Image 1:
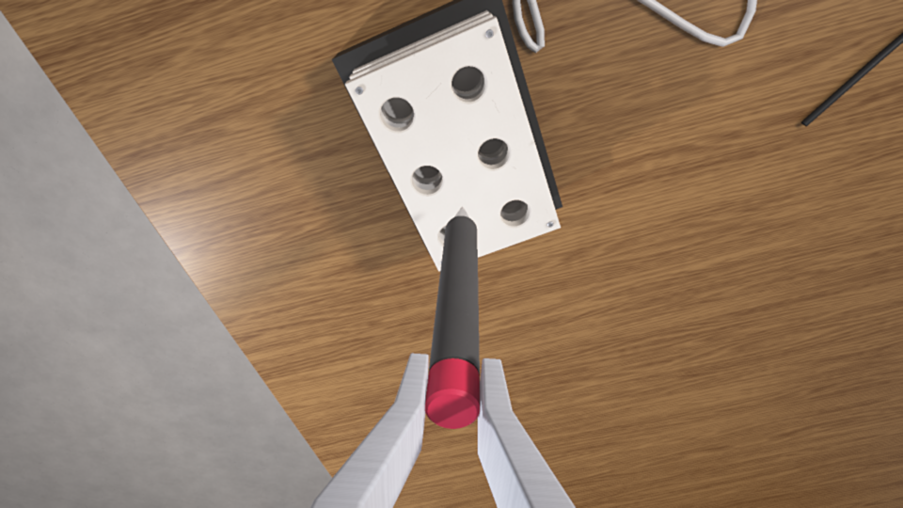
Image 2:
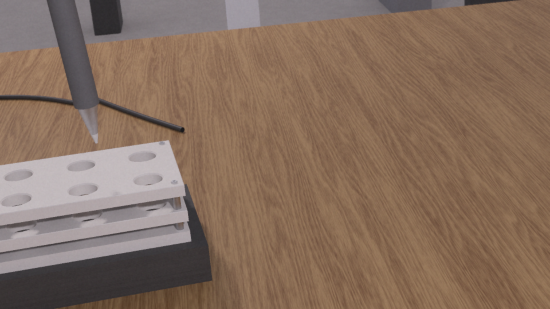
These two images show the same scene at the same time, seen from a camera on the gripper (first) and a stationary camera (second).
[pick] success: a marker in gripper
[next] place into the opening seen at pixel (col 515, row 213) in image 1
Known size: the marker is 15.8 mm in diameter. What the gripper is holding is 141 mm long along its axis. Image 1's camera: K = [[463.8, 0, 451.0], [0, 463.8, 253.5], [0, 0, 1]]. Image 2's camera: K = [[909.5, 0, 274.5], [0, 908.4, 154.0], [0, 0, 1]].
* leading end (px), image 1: (462, 207)
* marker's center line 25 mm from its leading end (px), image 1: (461, 228)
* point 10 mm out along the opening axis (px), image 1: (518, 221)
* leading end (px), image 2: (96, 142)
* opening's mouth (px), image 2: (142, 156)
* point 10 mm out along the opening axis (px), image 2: (140, 142)
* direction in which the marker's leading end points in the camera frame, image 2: [0.13, 0.88, 0.45]
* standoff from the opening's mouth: 24 mm
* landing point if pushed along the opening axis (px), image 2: (102, 177)
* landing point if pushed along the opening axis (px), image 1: (459, 189)
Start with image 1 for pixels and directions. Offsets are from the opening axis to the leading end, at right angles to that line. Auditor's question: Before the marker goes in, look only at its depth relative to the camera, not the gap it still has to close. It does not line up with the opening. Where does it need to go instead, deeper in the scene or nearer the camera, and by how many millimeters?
Deeper in the scene, 26 mm
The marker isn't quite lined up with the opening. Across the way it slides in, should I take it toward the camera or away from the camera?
away
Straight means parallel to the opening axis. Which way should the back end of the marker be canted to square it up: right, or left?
It should be canted right.
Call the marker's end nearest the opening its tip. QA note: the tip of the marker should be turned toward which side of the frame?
Left
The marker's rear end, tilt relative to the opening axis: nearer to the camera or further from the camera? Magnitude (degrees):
nearer, 4°
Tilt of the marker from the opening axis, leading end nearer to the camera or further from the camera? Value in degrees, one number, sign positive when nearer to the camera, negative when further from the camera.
-4
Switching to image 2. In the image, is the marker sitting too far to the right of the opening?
No
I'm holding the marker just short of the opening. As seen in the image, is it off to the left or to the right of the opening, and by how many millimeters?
To the left, 28 mm
